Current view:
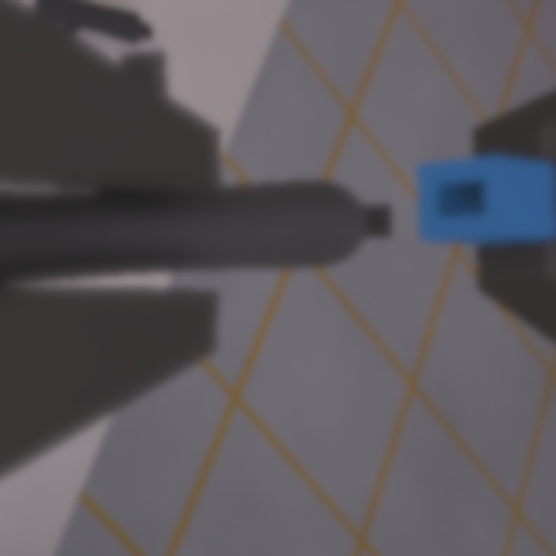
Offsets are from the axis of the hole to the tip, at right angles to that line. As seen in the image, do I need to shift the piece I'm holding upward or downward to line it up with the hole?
upward
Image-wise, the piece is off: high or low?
Low
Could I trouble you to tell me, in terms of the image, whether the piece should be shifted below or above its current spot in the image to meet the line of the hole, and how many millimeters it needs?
Above, 1.9 mm
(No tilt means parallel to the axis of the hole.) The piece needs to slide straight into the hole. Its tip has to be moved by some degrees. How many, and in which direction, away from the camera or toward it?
4 degrees, away from the camera.
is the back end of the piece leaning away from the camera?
yes
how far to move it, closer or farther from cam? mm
farther, 0.7 mm
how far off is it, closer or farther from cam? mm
closer, 0.7 mm
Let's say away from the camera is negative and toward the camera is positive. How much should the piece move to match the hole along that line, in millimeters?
-0.7 mm
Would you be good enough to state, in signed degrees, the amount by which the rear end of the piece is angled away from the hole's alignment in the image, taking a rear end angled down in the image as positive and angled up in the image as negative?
+4°
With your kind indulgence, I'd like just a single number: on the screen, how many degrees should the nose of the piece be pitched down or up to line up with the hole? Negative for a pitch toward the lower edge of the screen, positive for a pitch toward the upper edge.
-4°
